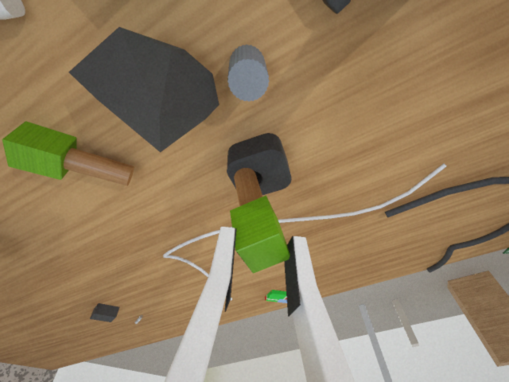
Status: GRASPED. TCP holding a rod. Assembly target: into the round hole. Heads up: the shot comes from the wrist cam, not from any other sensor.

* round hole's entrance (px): (251, 179)
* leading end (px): (245, 177)
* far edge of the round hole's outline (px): (251, 188)
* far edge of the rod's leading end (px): (245, 185)
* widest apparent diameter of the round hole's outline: 22 px
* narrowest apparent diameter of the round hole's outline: 17 px
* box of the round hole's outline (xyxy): [240, 171, 262, 188]
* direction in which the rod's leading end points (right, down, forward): [-0.20, -0.61, 0.77]
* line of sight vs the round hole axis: 41 degrees
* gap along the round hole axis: 1 mm
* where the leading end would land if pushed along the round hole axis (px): (245, 175)
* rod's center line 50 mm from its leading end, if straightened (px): (246, 237)
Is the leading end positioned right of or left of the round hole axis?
left
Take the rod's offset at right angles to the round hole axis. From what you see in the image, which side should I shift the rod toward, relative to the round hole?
The right
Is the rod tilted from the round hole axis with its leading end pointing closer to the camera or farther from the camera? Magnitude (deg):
farther, 5 degrees
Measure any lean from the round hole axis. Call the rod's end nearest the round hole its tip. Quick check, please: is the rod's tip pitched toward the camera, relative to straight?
No
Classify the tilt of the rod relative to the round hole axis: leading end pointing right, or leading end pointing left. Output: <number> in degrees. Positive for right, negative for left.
-8
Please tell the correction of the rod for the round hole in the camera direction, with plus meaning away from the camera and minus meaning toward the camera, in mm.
+4 mm
